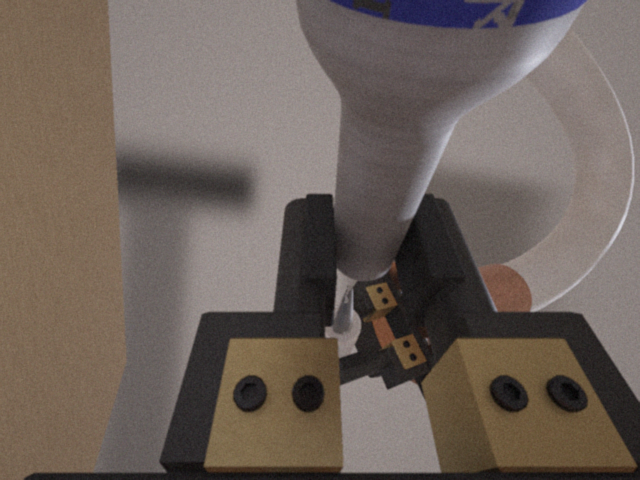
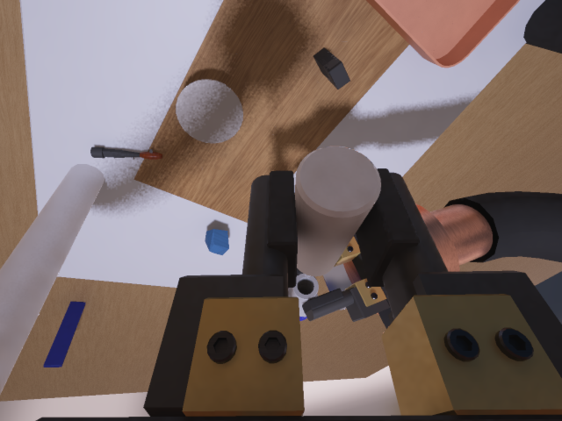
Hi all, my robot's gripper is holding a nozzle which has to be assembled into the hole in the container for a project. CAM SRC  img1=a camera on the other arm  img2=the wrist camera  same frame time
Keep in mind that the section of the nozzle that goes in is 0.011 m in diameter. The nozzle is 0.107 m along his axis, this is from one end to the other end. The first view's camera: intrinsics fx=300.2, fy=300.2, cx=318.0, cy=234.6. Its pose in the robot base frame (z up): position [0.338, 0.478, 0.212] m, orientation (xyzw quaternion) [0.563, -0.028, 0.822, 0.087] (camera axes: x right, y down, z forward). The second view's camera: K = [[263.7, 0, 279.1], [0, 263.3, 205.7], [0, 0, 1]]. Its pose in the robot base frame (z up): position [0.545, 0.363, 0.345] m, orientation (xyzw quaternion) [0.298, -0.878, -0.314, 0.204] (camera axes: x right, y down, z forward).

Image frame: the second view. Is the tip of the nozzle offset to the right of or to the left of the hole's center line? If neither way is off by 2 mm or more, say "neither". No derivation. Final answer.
neither
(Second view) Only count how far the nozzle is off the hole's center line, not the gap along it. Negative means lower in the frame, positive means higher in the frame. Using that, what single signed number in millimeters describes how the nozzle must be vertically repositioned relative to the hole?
-0.7 mm
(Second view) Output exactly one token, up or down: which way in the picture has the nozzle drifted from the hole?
up
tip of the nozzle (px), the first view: (349, 287)
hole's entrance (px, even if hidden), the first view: (361, 252)
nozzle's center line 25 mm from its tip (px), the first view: (344, 309)
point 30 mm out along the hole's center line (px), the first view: (351, 292)
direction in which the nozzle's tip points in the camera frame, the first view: [0.00, -0.54, -0.84]
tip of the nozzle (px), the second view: (306, 276)
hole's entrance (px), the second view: (305, 285)
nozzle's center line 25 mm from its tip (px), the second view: (310, 266)
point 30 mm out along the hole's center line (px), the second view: (308, 276)
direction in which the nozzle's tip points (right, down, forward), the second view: [0.03, 0.45, 0.89]
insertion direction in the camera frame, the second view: [0.02, 0.45, 0.89]
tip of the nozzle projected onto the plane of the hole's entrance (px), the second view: (304, 284)
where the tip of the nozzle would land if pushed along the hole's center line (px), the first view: (358, 250)
